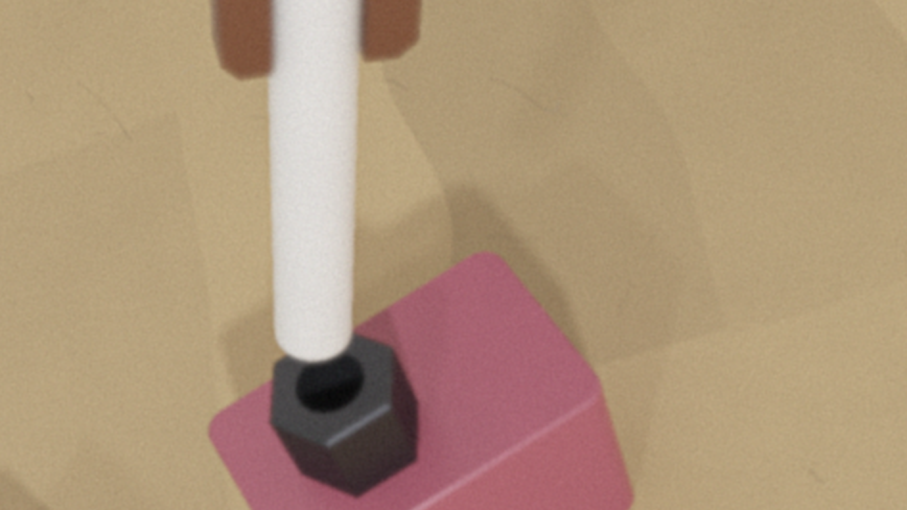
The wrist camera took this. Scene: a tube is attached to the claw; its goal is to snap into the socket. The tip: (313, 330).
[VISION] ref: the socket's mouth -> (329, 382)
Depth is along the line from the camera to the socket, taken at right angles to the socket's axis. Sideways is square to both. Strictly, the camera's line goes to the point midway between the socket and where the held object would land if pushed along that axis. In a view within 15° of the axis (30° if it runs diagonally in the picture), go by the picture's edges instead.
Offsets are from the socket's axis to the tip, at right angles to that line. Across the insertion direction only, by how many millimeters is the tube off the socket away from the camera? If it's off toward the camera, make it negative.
-1.1 mm

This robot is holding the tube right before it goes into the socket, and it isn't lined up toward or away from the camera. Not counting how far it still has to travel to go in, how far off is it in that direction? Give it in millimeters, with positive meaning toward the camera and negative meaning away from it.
+1.1 mm

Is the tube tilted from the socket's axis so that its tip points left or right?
Left

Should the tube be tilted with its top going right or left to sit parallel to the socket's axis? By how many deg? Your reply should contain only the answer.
18° left

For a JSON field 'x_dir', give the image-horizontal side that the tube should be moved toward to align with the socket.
left

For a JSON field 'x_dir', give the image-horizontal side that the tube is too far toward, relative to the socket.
right
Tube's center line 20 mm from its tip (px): (313, 192)
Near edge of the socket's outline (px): (343, 408)
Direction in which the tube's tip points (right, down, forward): [0.00, 0.61, 0.79]
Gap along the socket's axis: 0.0106 m
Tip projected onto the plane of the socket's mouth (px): (342, 385)
